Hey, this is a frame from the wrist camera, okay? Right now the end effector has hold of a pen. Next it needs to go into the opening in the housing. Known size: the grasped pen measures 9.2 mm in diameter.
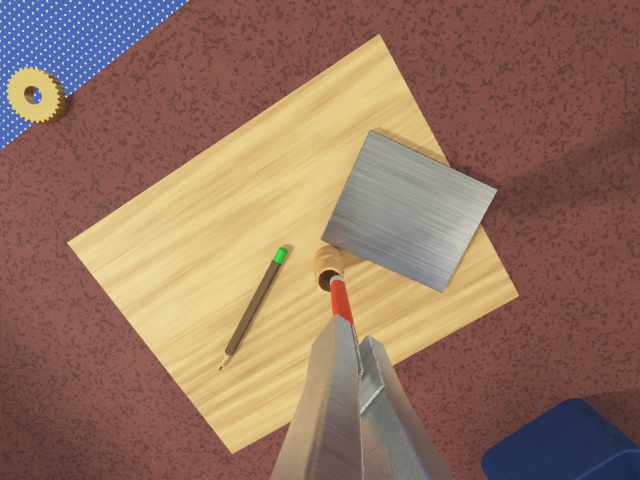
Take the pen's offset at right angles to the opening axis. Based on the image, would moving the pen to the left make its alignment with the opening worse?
No
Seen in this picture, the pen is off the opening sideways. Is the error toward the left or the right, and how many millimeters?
Toward the right, 4.4 mm
